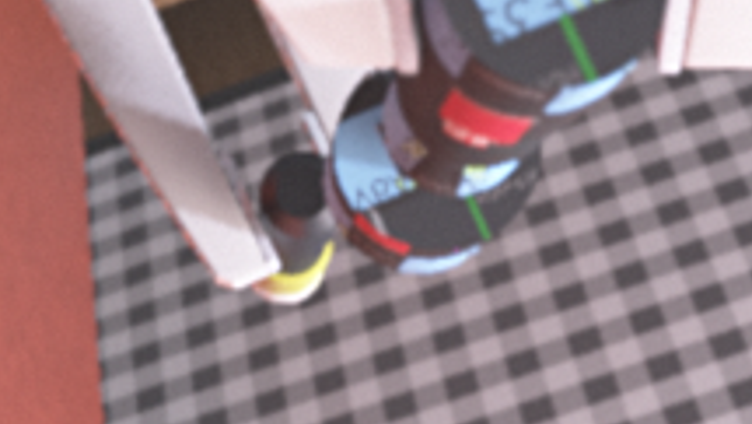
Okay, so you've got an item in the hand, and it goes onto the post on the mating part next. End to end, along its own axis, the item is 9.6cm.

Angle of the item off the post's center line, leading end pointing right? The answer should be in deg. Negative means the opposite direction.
0
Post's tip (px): x=303, y=191
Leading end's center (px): x=416, y=180
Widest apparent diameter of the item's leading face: 184 px
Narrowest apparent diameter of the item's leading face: 181 px
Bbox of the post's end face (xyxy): [276, 164, 331, 219]
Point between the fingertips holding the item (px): x=537, y=39
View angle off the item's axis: 9°
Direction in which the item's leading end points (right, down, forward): [-0.12, 0.05, 0.99]

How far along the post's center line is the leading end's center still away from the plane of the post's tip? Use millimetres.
Can't tell exactly from nearly end-on: roughly 0 to 22 mm. A look from the side would help.
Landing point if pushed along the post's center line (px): x=409, y=189
